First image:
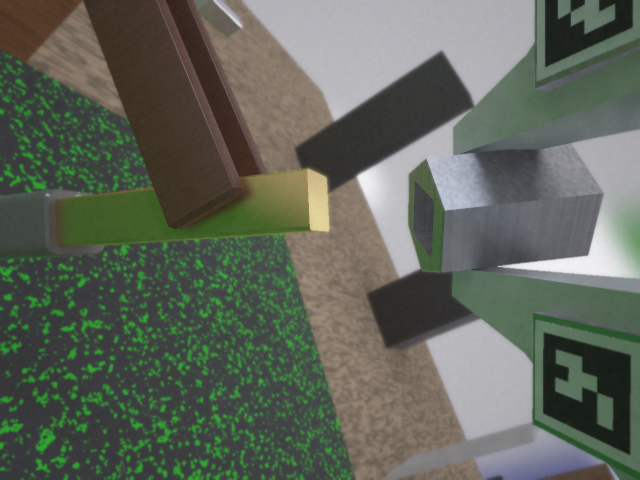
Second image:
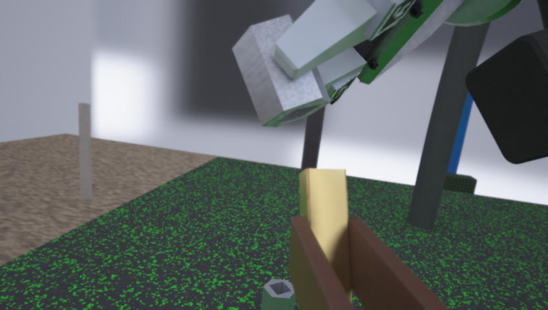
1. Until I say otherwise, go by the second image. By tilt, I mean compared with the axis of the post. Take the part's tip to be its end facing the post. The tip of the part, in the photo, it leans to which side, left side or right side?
right

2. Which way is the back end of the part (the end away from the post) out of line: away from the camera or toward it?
Toward it

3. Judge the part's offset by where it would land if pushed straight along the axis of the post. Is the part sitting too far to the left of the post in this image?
Yes

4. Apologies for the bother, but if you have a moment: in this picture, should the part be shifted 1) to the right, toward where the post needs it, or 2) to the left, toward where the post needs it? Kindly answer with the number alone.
1

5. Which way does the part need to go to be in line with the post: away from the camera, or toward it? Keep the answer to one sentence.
It needs to go toward the camera.

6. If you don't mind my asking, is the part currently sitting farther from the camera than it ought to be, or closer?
farther
